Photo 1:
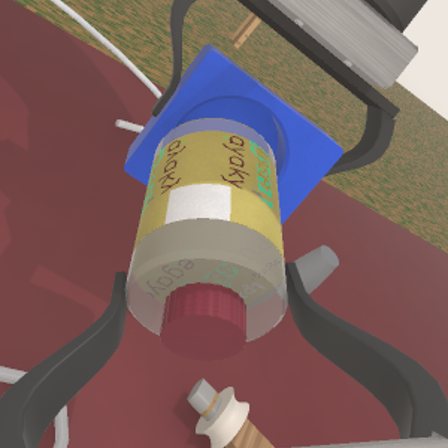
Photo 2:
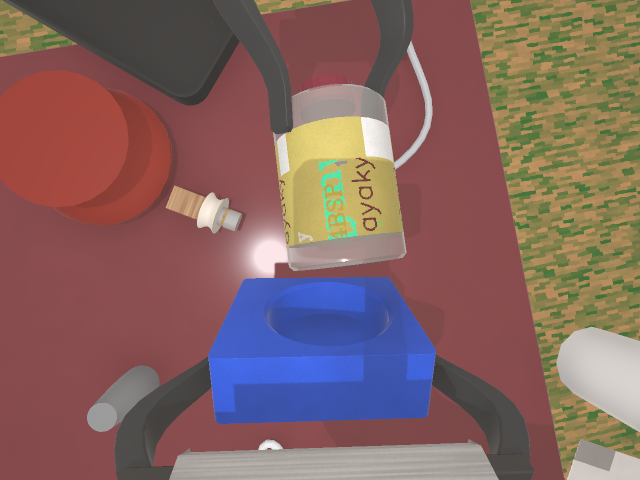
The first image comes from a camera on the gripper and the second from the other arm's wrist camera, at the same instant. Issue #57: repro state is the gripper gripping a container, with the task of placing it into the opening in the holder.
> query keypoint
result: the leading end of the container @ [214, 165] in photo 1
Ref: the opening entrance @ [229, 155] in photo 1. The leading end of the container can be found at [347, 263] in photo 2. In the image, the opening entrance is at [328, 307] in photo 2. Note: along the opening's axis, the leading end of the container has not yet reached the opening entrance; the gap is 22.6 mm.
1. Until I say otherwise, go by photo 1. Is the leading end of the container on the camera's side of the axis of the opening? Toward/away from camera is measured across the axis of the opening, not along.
Yes

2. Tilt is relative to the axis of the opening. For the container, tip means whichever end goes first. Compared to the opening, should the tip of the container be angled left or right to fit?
Left.

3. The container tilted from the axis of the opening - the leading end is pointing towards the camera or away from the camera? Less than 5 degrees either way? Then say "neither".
Towards

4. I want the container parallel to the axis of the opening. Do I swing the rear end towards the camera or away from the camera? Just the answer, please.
Towards
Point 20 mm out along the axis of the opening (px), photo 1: [233, 169]
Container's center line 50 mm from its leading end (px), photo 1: [209, 246]
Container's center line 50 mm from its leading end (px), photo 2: [334, 165]
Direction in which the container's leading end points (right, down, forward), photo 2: [0.12, 0.99, -0.06]
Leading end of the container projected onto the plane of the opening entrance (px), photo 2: [346, 304]
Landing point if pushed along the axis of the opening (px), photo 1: [211, 149]

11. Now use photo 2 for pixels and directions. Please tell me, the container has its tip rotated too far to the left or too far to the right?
Too far to the right.

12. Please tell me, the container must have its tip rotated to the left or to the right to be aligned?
To the left.

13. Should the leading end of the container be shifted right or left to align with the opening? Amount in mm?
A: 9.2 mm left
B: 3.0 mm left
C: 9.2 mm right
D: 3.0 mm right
A

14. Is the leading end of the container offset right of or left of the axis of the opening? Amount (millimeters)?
Right, 9.2 mm
